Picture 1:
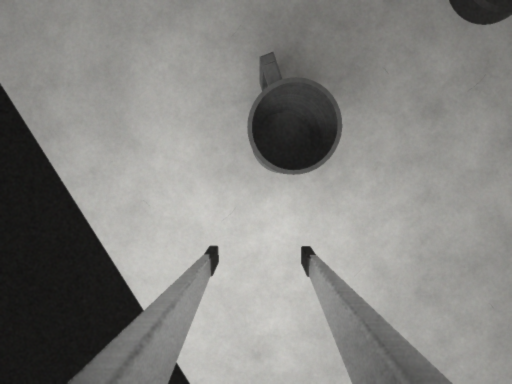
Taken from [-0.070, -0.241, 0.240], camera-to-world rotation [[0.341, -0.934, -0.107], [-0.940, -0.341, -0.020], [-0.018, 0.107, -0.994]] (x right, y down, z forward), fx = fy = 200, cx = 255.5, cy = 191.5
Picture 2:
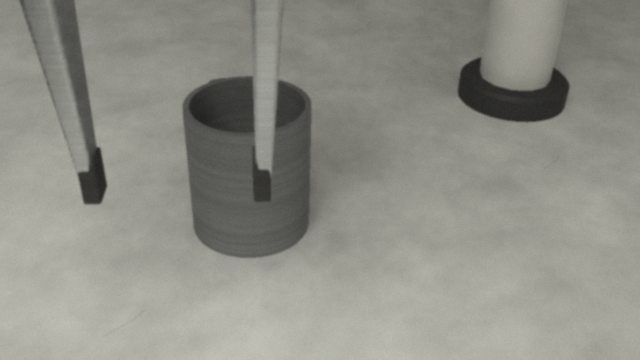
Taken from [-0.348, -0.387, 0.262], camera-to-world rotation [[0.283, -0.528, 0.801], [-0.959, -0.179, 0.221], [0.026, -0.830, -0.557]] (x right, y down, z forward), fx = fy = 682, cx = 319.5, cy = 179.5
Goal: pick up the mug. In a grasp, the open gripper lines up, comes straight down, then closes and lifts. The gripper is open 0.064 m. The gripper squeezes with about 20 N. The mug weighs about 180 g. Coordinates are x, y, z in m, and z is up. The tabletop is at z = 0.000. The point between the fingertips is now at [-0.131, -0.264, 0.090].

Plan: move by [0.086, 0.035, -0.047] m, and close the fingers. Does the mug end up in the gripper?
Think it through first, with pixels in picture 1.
Open fingertips: [222, 142] and [288, 141]
Their height above the table: 0.042 m
Way in: clear.
The fingers overlap it by 0.040 m from their tips.
Width at the pads: 0.005 m
Once gripped, the pads press on it about 5° from head-on.
Weight: about 180 g
Center of mass: [284, 131], 0.034 m horizontally from the middle of where it's gripped
The pads can hold that.
Answer: Yes.

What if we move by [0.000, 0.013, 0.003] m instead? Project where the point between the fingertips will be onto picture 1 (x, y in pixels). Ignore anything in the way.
[244, 250]

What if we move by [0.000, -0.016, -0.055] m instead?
[273, 237]

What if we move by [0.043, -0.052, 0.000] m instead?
[342, 225]

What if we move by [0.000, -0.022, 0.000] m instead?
[286, 263]
